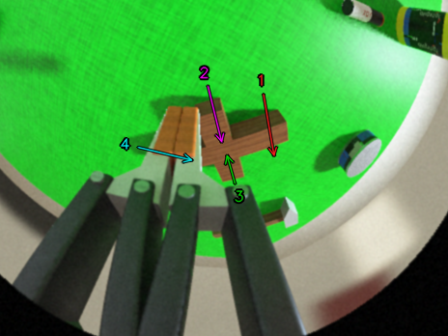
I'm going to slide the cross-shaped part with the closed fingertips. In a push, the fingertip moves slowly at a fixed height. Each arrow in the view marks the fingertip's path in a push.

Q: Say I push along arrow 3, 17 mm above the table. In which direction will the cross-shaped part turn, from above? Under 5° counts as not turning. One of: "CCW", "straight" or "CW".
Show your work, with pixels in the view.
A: The push goes from (235, 183) to (227, 155).
In the view, it goes mostly up.
The center of mass is at (221, 144).
The push's line passes through the center of mass.
Pushing up, through the center of mass, slides it with almost no turn.
Answer: straight
